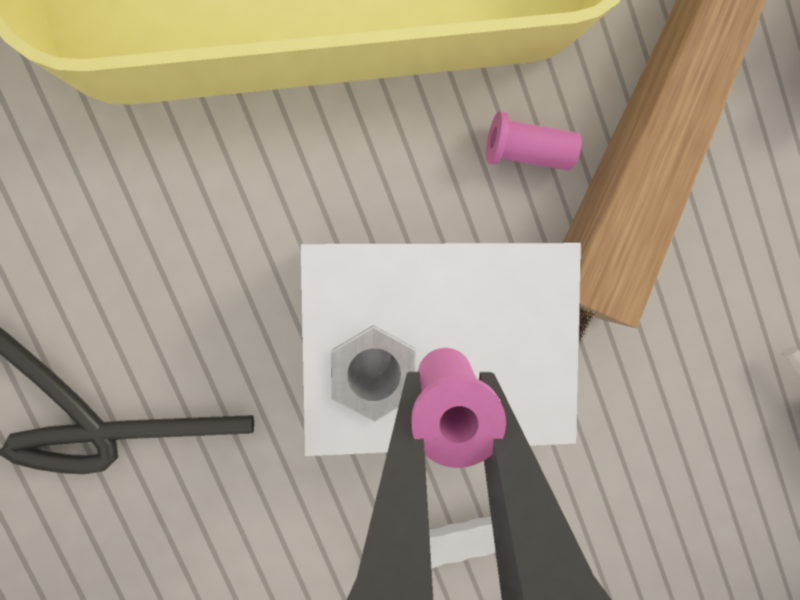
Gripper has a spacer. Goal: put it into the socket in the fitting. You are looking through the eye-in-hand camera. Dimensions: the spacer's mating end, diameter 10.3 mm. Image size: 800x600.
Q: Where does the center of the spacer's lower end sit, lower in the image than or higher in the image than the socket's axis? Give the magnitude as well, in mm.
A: 5.0 mm higher
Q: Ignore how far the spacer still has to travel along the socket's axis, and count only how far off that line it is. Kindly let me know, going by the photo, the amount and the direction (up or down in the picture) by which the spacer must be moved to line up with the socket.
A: Down, 5.0 mm
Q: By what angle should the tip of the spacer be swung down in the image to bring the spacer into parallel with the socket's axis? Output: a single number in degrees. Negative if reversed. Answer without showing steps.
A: 6
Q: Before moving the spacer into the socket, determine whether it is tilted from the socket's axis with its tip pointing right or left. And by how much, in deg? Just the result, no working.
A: 6° right
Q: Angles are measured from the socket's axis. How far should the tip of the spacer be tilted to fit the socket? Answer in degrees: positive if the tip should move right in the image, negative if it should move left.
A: -6°
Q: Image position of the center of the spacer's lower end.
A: (444, 373)
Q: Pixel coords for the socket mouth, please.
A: (374, 374)
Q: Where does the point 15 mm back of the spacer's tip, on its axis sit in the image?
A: (453, 404)
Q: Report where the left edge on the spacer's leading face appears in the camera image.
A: (417, 373)
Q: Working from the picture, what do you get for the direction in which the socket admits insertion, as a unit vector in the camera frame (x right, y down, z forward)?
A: [-0.12, -0.09, 0.99]
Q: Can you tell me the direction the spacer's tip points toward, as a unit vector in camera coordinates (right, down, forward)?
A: [-0.01, -0.20, 0.98]
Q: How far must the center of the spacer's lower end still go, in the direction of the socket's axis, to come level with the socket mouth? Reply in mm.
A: Unclear when looking along the axis: roughly 18 to 32 mm. A look from the side would help.
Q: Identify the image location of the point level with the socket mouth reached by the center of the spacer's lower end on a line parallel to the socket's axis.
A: (425, 352)
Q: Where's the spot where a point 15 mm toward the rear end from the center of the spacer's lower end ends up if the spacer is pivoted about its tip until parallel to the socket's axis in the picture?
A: (462, 394)
